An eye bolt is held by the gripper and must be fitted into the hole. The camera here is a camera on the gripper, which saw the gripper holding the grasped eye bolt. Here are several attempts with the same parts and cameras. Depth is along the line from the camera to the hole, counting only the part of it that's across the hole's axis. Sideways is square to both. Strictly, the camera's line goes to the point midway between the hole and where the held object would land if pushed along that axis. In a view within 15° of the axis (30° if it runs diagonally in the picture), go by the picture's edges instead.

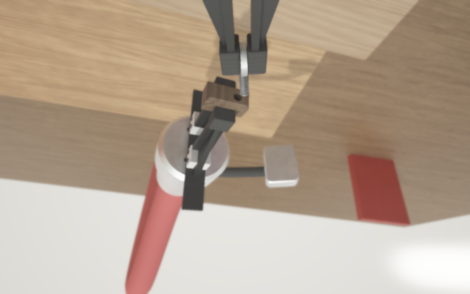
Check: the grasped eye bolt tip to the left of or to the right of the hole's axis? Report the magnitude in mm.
Right, 2.0 mm
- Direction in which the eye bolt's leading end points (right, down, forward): [0.06, 0.65, 0.76]
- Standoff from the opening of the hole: 9.2 mm

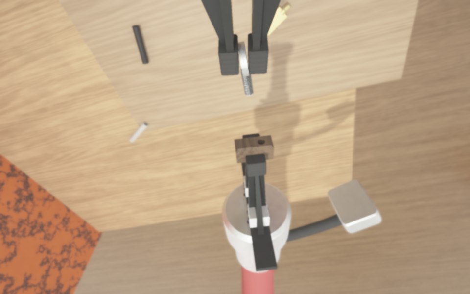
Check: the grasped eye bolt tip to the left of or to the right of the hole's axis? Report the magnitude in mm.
Left, 8.1 mm
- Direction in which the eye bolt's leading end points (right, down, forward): [0.18, 0.63, 0.75]
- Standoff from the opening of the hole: 48.0 mm

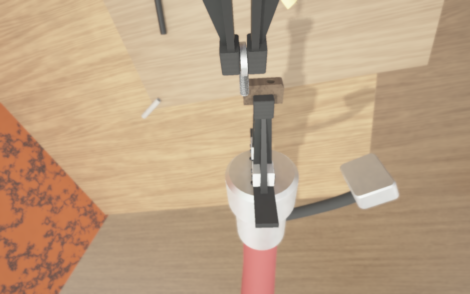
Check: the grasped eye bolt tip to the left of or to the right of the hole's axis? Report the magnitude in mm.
Left, 18.2 mm
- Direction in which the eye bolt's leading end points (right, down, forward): [0.06, 0.65, 0.76]
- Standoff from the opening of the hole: 9.0 mm

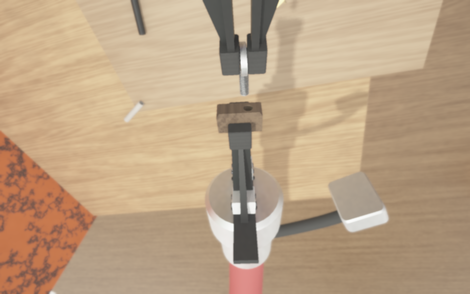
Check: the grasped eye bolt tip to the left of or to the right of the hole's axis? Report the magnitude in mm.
Left, 2.1 mm
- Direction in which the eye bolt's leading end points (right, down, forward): [0.06, 0.65, 0.76]
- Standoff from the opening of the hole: 8.9 mm
